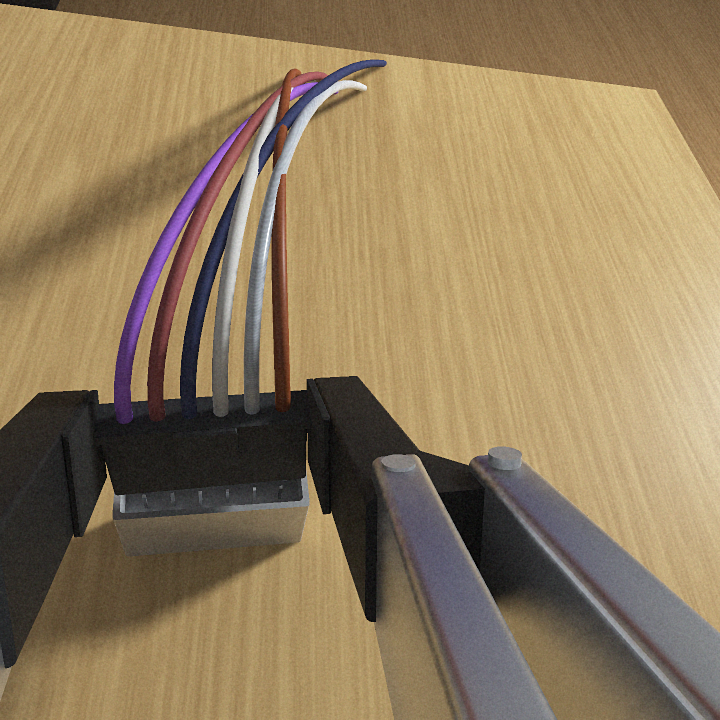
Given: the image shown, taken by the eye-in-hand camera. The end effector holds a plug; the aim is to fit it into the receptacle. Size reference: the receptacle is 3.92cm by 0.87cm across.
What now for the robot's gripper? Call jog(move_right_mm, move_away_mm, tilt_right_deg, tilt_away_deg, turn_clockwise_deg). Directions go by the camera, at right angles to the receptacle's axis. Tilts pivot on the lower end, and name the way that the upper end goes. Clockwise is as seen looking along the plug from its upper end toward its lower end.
jog(0.1, 0.0, 3, -13, 0)
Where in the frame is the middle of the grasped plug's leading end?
(212, 471)
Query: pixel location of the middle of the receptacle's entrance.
(213, 488)
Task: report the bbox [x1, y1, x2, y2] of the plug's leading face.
[114, 448, 306, 496]
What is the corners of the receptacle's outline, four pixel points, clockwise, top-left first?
(122, 476), (299, 465), (303, 500), (119, 513)
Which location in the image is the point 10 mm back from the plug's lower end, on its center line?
(208, 439)
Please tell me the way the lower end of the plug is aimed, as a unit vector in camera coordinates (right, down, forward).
[-0.07, 0.75, 0.65]
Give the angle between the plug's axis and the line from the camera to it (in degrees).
40
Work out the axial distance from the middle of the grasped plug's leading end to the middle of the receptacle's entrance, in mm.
8.3
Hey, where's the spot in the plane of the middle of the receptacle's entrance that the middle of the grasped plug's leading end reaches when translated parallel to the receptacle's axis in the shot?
(213, 488)
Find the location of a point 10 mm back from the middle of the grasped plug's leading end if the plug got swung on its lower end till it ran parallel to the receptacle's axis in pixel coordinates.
(211, 448)
